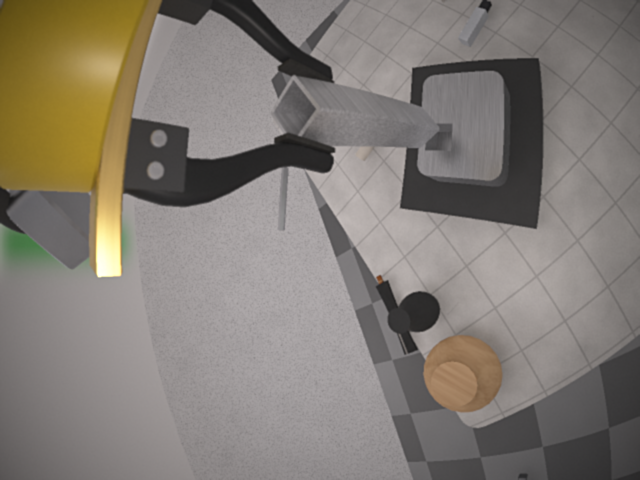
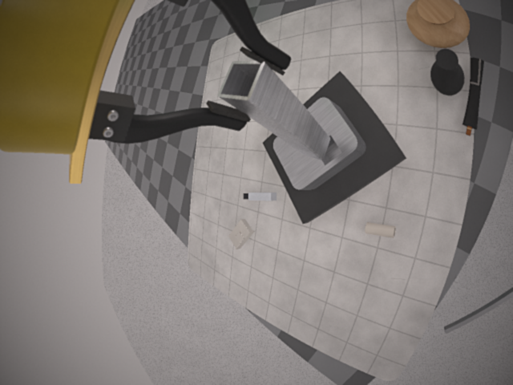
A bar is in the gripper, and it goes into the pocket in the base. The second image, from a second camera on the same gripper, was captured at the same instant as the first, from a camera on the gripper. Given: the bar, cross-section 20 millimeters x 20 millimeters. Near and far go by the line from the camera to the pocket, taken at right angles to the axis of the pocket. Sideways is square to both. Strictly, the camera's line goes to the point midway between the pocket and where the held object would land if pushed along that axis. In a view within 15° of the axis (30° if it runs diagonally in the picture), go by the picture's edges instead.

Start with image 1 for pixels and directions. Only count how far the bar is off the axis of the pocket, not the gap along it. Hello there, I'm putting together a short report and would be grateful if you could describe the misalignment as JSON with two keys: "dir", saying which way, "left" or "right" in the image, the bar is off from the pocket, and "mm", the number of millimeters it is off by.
{"dir": "left", "mm": 1.8}
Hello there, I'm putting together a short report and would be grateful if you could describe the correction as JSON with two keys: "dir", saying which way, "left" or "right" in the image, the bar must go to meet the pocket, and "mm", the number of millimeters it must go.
{"dir": "right", "mm": 1.8}
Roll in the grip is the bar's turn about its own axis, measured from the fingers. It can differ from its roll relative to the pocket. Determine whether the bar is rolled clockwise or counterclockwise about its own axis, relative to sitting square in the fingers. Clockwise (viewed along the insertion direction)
counterclockwise
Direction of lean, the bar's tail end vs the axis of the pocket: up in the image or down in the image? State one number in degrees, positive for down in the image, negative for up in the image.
+13.3
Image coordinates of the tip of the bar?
[420, 127]
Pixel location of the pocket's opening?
[438, 136]
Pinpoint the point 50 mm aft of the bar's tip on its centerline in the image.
[378, 120]
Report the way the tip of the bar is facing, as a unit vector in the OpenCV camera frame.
[0.69, -0.23, 0.68]
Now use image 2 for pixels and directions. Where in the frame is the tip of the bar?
[315, 145]
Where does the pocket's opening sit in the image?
[327, 150]
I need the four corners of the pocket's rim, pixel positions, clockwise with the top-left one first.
[314, 147], [330, 134], [342, 152], [324, 165]
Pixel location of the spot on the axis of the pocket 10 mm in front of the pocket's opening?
[322, 148]
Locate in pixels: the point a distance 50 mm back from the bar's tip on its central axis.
[291, 122]
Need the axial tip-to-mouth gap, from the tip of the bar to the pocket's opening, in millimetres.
27.4 mm
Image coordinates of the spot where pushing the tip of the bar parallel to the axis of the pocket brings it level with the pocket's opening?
[330, 150]
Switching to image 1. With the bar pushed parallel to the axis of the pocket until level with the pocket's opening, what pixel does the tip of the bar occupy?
[436, 139]
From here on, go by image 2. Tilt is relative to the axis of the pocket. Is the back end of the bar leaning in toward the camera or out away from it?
toward
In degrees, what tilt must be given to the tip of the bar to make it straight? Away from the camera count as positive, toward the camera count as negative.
-7.4°
